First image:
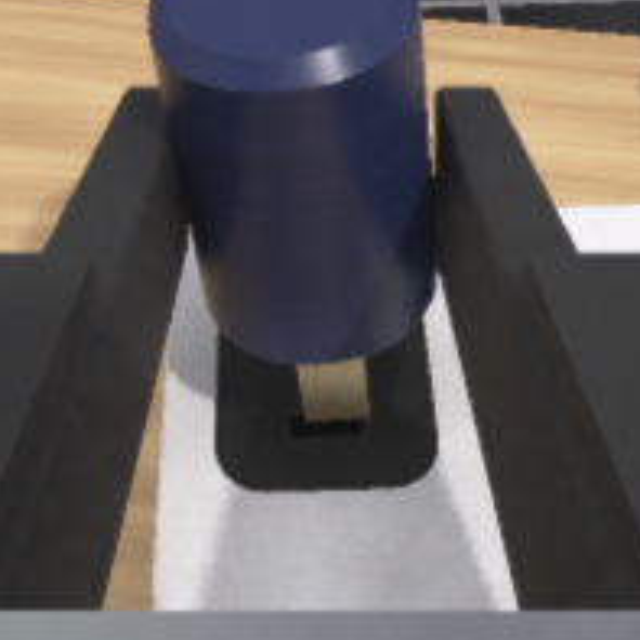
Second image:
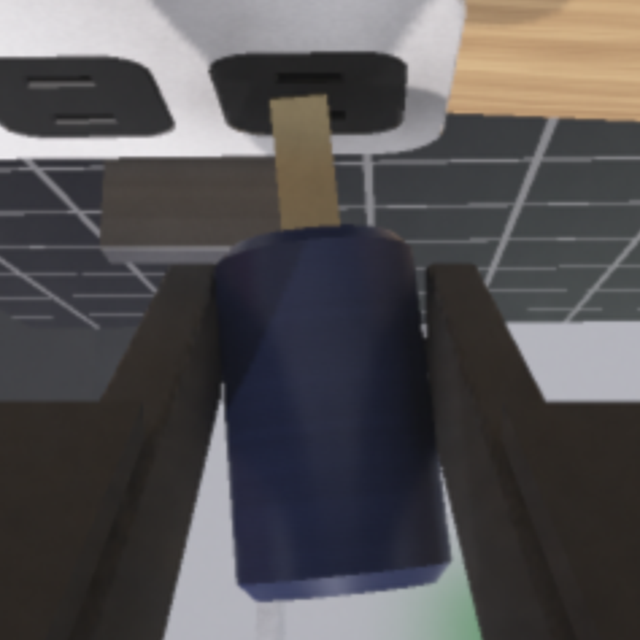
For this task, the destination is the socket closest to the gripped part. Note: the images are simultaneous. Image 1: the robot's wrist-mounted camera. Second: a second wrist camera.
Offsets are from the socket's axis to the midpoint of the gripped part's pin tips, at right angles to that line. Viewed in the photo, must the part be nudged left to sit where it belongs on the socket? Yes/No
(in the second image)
No
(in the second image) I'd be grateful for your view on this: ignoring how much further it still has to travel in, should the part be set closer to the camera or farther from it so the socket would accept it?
farther
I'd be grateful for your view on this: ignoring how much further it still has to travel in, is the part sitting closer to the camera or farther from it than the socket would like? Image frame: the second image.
closer
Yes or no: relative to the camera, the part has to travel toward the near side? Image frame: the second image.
No
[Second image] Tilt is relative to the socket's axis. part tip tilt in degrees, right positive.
-5
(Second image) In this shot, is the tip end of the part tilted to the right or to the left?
It's tilted to the left.
